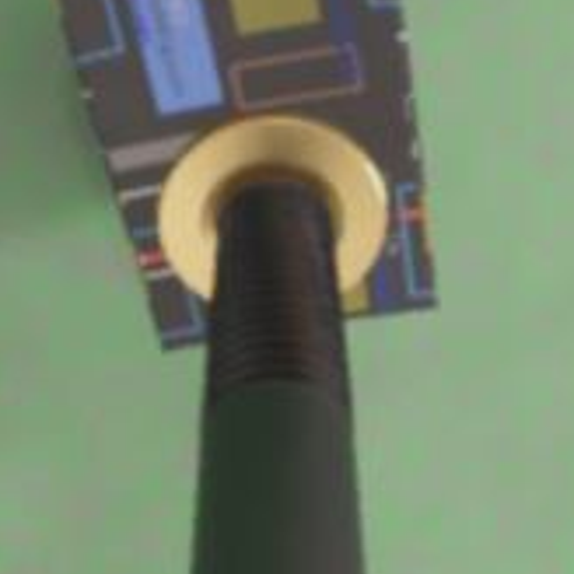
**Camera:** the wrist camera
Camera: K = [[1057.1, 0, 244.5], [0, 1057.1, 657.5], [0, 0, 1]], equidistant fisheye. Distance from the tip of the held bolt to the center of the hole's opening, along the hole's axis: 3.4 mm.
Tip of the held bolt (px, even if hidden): (275, 227)
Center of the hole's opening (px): (272, 222)
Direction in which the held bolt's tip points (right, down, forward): [0.02, -0.79, 0.62]
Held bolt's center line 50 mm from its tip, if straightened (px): (290, 409)
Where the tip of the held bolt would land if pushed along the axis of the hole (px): (274, 218)
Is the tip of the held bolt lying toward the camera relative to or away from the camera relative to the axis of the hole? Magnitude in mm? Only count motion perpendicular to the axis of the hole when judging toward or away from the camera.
Toward, 0.8 mm
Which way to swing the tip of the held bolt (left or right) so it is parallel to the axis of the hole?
Left
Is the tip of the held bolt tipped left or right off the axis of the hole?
Right
